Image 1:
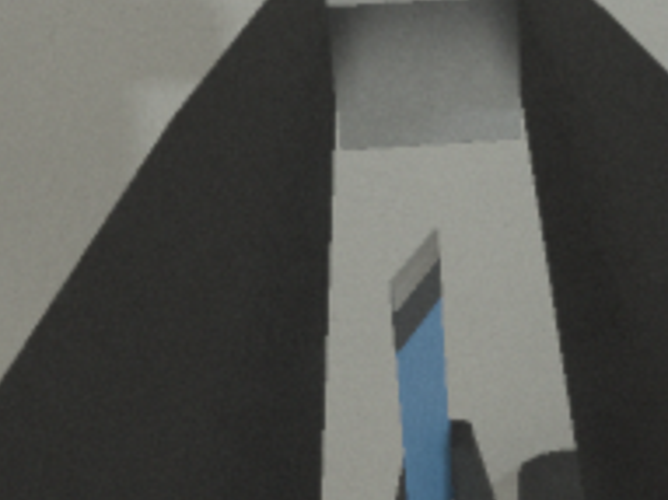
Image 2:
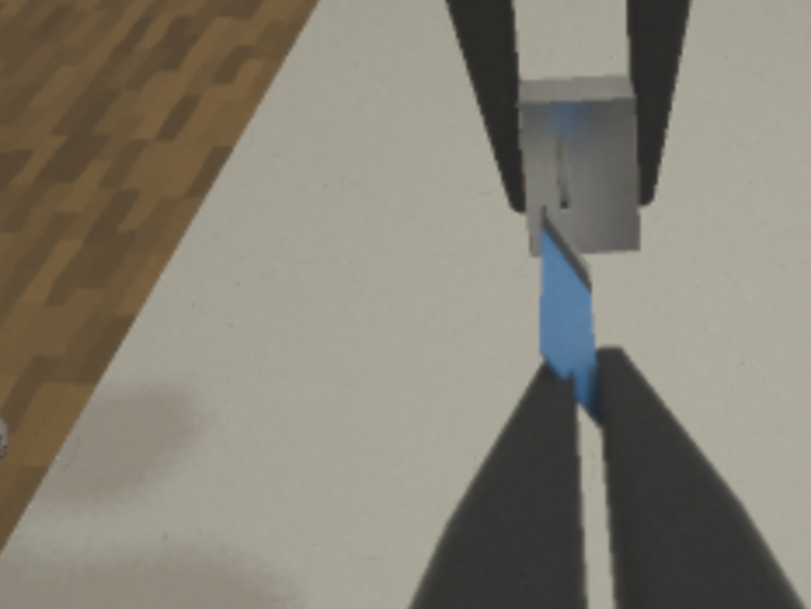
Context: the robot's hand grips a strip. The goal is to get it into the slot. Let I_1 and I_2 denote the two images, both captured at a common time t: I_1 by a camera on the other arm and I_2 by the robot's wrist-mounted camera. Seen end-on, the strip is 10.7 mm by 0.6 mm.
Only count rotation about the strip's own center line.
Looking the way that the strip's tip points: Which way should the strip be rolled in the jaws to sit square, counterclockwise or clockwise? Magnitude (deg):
Clockwise, 31°
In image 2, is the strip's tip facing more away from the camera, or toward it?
Away
